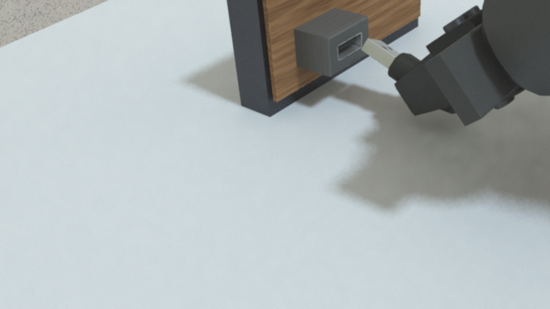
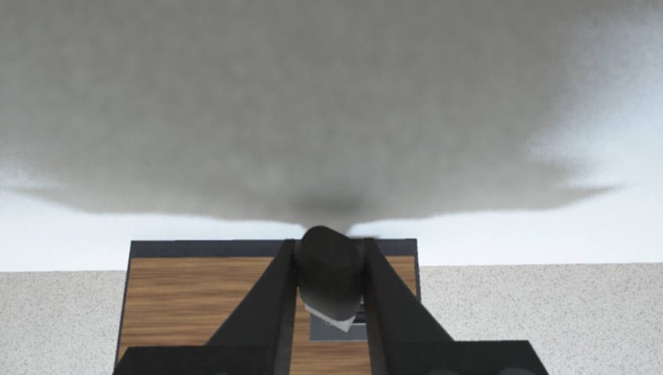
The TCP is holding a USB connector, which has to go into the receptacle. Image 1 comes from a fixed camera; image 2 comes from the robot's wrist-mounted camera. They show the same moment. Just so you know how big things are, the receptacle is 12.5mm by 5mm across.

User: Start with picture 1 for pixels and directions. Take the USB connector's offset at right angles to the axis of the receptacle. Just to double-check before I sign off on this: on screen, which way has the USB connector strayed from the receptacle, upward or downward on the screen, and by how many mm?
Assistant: Upward, 2.3 mm

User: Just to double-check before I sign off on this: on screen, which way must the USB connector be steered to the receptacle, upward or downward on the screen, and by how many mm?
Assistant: Downward, 2.3 mm

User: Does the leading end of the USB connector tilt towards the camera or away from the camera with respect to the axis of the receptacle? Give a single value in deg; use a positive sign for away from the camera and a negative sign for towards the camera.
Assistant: -12

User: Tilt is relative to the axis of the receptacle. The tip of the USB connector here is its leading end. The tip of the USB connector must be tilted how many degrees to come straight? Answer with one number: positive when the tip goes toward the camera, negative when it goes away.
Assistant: -12°

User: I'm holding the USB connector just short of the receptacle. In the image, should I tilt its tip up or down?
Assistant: Down

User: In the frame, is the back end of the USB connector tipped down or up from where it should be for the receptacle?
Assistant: down

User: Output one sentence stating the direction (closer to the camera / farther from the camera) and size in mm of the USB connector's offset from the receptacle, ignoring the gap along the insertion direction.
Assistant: The USB connector is 4.9 mm farther from the camera.

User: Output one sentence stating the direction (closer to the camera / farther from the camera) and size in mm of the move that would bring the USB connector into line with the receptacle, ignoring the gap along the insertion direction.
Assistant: Move it 4.9 mm closer to the camera.

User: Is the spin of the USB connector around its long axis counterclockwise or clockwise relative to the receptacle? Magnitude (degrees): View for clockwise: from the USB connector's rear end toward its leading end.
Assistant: clockwise, 29°

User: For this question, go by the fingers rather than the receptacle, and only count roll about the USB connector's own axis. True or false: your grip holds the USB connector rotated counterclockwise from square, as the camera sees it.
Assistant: False

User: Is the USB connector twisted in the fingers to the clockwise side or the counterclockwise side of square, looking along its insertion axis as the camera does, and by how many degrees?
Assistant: the clockwise side, 29 degrees
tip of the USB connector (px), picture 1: [370, 44]
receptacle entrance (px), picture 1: [349, 46]
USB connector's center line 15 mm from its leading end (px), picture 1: [406, 69]
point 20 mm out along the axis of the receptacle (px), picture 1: [399, 60]
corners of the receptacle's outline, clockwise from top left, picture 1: [337, 46], [361, 32], [361, 46], [338, 60]
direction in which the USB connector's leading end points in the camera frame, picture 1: [-0.72, -0.59, 0.37]
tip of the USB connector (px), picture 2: [329, 312]
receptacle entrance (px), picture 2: [350, 313]
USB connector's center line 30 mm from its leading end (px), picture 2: [329, 261]
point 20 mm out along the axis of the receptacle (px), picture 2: [356, 318]
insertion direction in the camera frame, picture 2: [-0.03, 0.27, 0.96]
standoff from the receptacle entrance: 4.5 mm
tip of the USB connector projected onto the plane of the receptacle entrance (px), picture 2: [329, 312]
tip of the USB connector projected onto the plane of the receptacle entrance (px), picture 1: [359, 41]

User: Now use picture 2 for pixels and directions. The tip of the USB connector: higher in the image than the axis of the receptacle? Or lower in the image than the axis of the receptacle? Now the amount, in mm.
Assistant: higher, 0.4 mm
